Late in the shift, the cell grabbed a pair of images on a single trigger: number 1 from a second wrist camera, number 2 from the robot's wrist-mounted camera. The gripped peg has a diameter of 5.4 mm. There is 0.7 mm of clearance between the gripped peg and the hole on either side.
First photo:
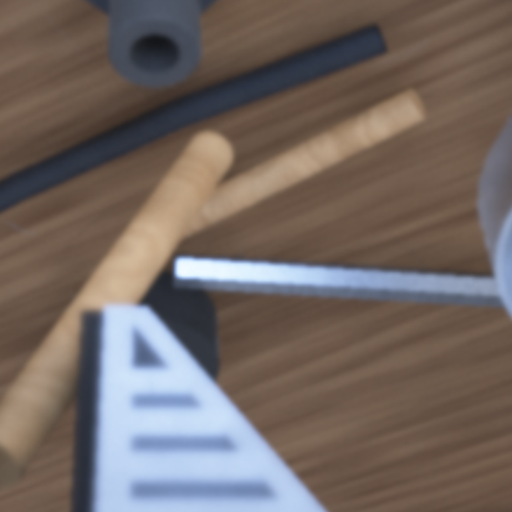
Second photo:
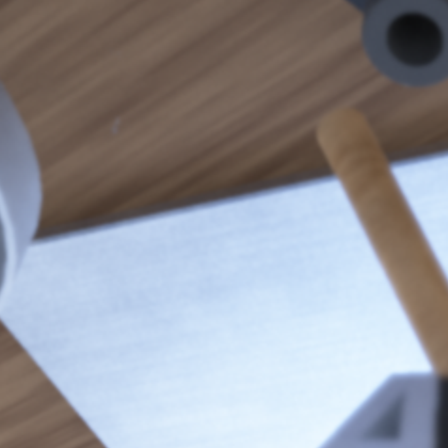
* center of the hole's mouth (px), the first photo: (154, 53)
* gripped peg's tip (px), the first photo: (211, 151)
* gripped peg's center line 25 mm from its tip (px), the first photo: (125, 275)
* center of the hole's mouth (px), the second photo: (414, 40)
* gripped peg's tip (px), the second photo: (341, 129)
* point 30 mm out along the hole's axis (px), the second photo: (398, 201)
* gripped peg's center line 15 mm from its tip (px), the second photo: (392, 229)
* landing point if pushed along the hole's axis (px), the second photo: (356, 39)
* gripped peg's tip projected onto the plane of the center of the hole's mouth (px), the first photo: (206, 54)
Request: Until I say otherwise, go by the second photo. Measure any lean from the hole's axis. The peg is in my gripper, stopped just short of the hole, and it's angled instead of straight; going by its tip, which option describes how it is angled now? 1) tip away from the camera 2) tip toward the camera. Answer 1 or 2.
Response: 2
